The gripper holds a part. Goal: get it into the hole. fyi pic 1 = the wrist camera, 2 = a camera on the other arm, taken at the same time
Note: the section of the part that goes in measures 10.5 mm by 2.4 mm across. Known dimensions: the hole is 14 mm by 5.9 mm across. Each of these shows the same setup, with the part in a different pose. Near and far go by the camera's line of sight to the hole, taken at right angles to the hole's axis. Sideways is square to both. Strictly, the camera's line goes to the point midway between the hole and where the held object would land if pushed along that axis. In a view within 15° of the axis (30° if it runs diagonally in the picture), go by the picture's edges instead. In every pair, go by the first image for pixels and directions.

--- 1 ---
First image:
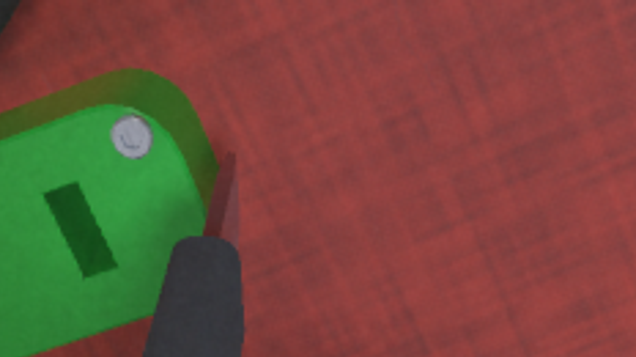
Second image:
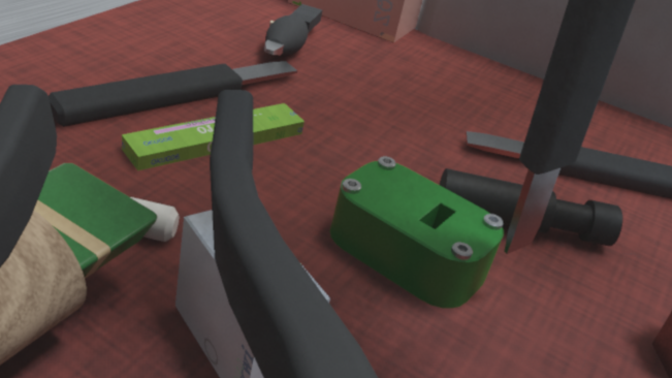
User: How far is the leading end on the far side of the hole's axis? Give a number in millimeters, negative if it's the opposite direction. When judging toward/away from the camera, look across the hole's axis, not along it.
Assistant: -19
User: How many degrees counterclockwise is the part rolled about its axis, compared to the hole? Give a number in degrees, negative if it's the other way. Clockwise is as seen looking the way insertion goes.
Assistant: -20
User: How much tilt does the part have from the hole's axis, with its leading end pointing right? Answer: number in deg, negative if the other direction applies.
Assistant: -2
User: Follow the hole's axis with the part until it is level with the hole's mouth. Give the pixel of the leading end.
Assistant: (236, 175)

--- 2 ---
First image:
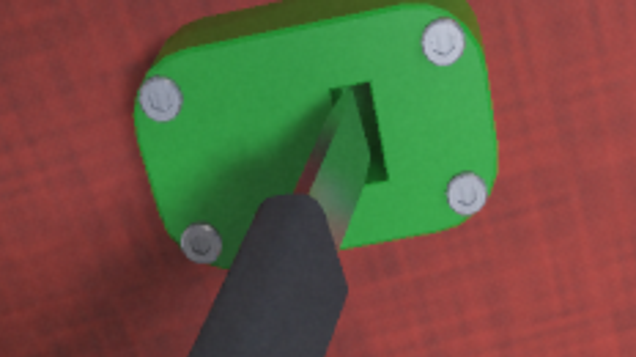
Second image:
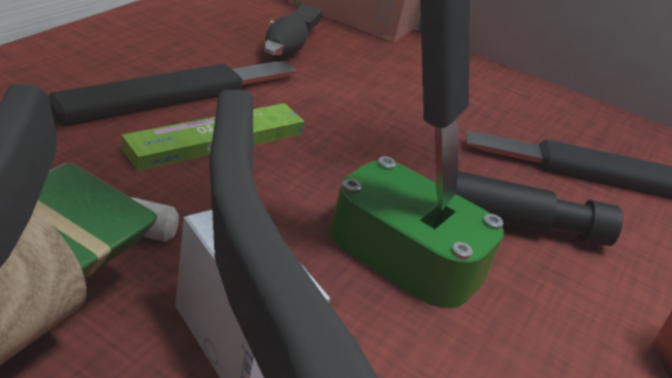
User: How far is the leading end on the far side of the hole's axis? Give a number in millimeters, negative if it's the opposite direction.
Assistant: -3
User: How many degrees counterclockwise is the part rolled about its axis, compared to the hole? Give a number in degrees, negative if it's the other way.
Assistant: 3
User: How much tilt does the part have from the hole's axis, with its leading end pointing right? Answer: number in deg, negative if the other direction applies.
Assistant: 9
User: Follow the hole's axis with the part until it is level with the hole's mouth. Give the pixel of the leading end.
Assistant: (358, 115)

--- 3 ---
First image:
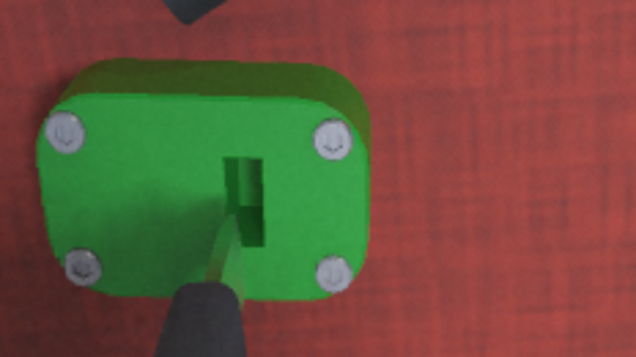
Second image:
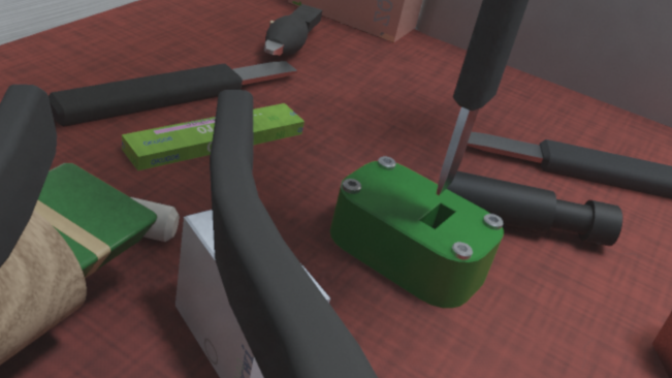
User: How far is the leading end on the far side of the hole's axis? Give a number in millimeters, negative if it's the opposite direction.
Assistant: 2
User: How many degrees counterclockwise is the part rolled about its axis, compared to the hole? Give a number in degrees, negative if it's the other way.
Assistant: 5
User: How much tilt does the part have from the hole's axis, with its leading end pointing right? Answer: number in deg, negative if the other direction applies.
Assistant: 0
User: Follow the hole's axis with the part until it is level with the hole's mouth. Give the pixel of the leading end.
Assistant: (244, 217)
